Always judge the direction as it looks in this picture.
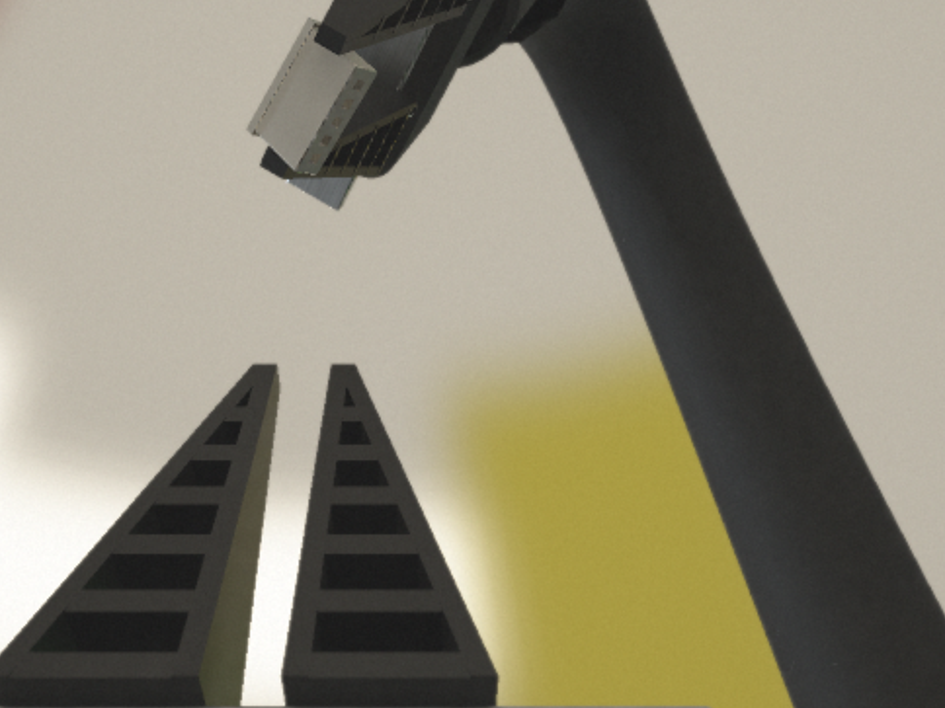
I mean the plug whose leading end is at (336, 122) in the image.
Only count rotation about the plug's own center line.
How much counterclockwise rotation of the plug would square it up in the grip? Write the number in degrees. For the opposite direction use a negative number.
10
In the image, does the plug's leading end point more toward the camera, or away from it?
toward
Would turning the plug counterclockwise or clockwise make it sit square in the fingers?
counterclockwise
